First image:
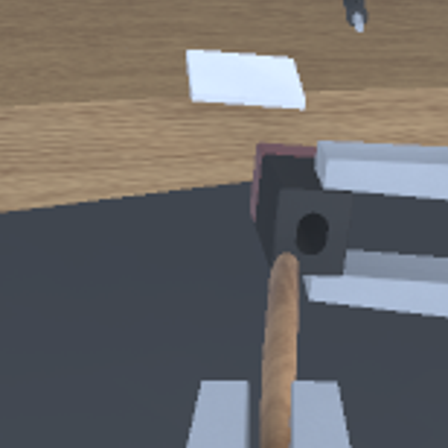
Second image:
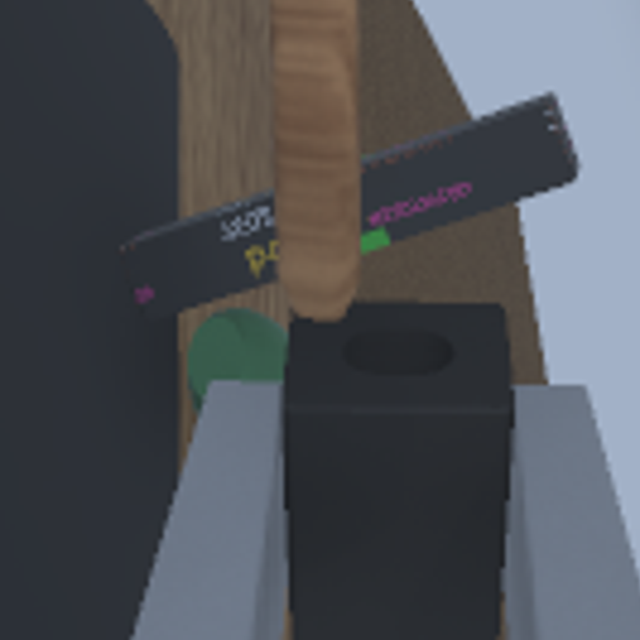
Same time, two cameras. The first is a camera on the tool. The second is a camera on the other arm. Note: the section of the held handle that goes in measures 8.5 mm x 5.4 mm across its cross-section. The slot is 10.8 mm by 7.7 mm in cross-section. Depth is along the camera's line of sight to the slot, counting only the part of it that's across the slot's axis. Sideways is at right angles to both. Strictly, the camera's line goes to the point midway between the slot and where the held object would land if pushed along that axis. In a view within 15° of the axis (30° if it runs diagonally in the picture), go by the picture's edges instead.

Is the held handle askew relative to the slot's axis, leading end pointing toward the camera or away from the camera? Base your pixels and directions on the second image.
Toward

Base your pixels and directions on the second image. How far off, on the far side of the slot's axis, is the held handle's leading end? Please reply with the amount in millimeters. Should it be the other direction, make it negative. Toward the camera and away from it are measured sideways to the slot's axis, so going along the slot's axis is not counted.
6.3

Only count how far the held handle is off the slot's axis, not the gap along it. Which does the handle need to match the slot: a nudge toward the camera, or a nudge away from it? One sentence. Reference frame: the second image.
It needs a nudge toward the camera.

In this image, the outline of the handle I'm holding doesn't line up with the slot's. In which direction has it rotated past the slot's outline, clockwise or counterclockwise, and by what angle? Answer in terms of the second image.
Clockwise, 18°.

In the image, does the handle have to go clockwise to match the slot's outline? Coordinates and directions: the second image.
No.

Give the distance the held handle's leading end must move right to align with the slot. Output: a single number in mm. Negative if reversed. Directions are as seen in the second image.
7.7
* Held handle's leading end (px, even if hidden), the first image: (284,263)
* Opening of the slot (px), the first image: (312,234)
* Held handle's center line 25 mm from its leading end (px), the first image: (282,302)
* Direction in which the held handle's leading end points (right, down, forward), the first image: [0.05, -0.28, 0.96]
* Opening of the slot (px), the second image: (398,351)
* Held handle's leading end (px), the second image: (320,312)
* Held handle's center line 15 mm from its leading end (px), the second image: (316,170)
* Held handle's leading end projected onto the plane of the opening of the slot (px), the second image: (320,316)
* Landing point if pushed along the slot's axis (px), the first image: (284,263)
